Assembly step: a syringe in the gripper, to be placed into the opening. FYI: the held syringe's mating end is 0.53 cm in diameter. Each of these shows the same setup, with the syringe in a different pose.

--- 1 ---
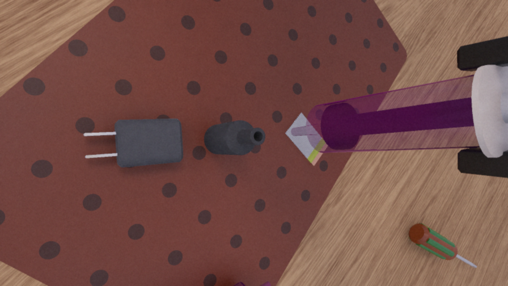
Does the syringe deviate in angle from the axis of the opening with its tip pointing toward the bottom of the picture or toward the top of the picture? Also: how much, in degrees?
down, 1°

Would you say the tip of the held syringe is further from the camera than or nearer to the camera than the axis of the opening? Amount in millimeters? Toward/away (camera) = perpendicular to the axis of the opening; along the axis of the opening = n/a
further, 11.0 mm

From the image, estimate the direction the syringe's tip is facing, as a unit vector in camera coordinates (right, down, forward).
[-0.61, 0.05, 0.79]

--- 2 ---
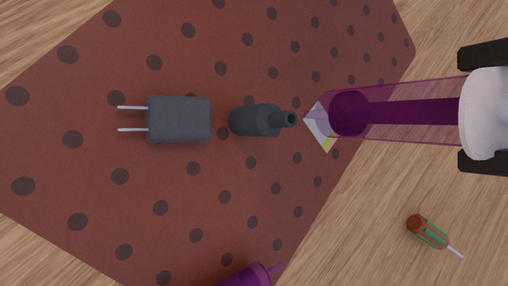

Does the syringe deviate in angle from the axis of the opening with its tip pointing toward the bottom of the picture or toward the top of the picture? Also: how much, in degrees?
up, 2°

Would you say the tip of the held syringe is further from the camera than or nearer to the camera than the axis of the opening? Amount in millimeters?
further, 0.6 mm

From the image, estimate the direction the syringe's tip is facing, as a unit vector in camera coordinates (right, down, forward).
[-0.51, -0.06, 0.86]

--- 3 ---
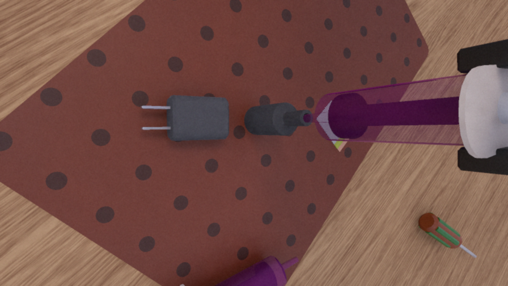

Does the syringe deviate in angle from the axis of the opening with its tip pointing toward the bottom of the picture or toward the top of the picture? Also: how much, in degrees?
0°

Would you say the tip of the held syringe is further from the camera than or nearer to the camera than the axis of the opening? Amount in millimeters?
nearer, 11.8 mm

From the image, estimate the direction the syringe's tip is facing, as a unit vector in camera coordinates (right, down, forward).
[-0.51, -0.03, 0.86]

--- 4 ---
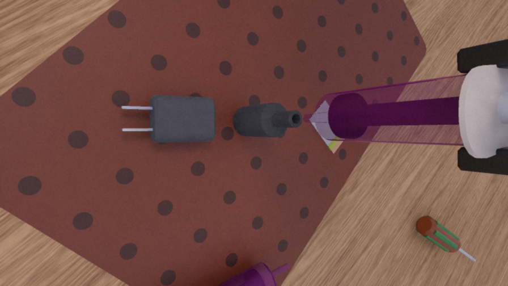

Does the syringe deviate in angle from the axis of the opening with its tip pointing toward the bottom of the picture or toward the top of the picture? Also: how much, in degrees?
0°

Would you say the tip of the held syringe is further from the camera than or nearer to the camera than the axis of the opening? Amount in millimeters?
0.0 mm

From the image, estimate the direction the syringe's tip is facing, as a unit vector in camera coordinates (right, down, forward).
[-0.51, -0.03, 0.86]

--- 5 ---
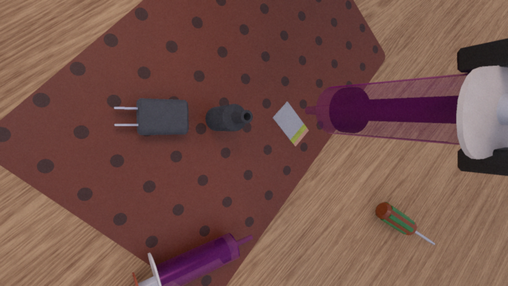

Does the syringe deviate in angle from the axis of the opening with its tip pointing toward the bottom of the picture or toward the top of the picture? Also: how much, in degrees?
up, 3°

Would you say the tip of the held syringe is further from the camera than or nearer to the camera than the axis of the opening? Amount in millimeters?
further, 1.1 mm

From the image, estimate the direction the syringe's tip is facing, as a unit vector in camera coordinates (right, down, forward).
[-0.50, -0.09, 0.86]

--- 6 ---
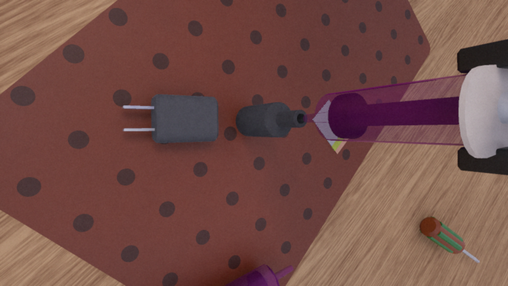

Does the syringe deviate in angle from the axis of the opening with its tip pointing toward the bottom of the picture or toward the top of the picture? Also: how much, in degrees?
0°

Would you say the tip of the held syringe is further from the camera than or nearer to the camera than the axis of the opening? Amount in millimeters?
nearer, 0.1 mm

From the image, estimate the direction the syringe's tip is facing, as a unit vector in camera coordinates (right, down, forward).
[-0.51, -0.03, 0.86]

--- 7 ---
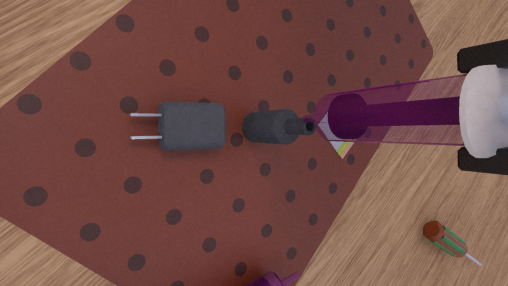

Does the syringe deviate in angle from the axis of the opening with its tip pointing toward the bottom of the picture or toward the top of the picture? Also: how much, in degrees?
0°

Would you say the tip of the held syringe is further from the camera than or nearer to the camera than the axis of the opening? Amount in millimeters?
nearer, 3.9 mm

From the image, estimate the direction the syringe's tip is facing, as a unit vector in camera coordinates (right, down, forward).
[-0.52, -0.03, 0.86]

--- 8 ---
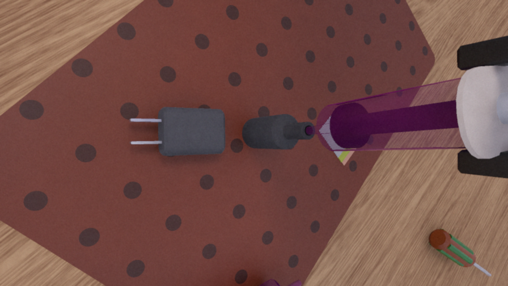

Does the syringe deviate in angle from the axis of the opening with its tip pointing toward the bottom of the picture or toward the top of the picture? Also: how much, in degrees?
down, 2°

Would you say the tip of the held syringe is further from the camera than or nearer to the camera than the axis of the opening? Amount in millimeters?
nearer, 1.2 mm

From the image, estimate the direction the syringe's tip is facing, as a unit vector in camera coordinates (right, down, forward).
[-0.49, 0.04, 0.87]
